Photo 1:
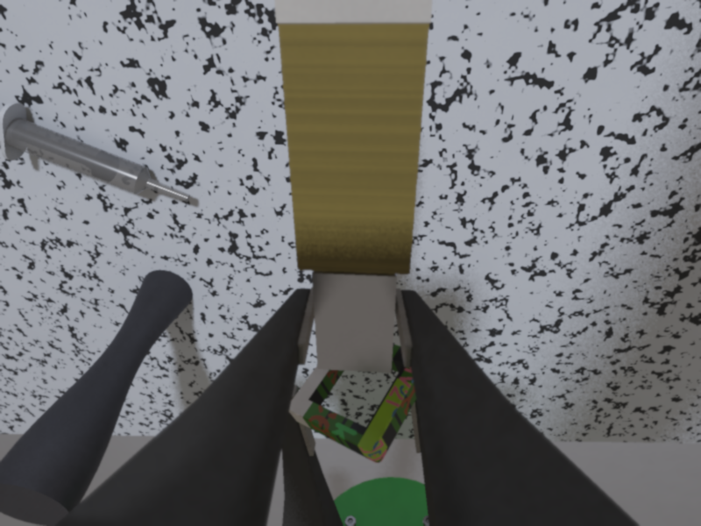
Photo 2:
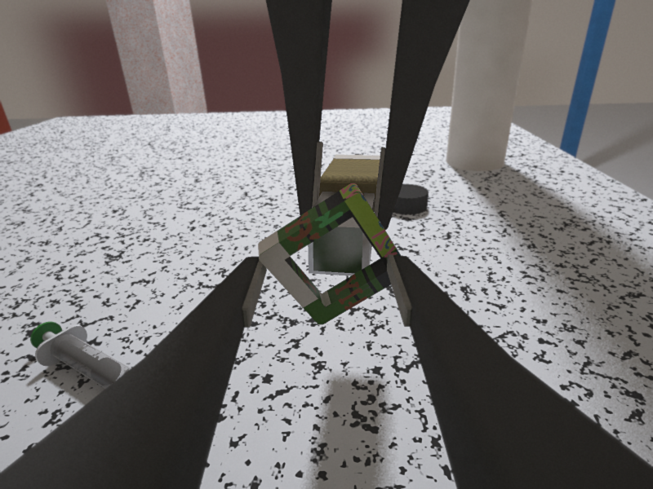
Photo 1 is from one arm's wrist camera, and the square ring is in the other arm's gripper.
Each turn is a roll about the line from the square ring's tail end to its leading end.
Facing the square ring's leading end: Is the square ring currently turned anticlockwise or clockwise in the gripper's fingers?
Clockwise
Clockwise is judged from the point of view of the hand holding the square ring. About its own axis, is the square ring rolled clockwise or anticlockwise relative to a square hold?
Anticlockwise
